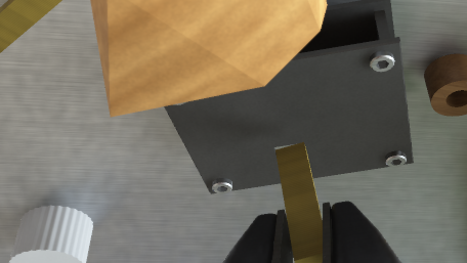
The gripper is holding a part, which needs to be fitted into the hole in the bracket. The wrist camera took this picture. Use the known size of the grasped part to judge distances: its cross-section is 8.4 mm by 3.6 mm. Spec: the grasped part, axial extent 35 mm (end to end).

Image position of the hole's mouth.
(289, 149)
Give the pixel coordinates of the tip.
(291, 150)
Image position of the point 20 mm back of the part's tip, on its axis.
(302, 208)
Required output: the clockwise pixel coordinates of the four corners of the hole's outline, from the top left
(273, 147), (302, 143), (305, 150), (275, 155)
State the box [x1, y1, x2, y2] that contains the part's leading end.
[275, 141, 306, 158]
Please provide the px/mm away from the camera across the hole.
1.9
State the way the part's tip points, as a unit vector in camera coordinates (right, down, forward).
[-0.17, -0.53, 0.83]
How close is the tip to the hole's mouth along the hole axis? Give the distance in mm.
7 mm
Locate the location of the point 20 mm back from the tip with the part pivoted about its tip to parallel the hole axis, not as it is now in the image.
(294, 216)
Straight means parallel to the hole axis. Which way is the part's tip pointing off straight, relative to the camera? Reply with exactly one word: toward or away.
away
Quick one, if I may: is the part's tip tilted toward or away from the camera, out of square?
Away
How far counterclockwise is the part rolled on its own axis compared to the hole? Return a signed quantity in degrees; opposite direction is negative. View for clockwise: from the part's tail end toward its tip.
+1
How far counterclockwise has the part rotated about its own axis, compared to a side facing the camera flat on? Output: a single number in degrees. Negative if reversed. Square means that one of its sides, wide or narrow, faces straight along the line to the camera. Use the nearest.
+5
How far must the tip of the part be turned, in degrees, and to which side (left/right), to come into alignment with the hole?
6 degrees, right
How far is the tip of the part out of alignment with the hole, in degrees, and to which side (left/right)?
6 degrees, left
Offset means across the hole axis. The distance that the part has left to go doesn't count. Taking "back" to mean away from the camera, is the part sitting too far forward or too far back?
too far forward
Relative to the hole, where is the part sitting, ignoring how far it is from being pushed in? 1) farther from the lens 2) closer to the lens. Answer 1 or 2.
2
